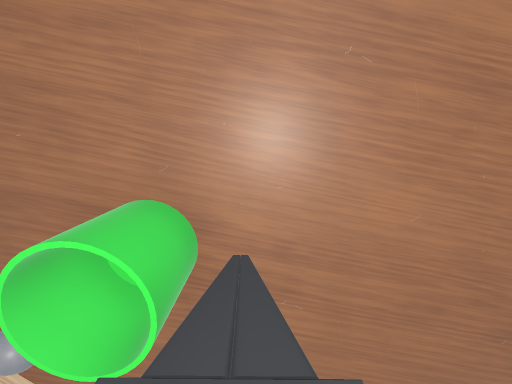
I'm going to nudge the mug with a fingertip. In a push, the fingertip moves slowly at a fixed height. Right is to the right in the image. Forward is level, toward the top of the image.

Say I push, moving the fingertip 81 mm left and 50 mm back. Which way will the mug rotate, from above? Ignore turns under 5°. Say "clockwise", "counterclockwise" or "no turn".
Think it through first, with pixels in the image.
The push goes from (241, 264) to (116, 335).
In the image, it goes mostly left.
The center of mass is at (120, 268). Projected to the push's height, it's at (88, 297).
The push's line passes below the center of mass.
Pushing left, below the center of mass, turns it clockwise.
Answer: clockwise
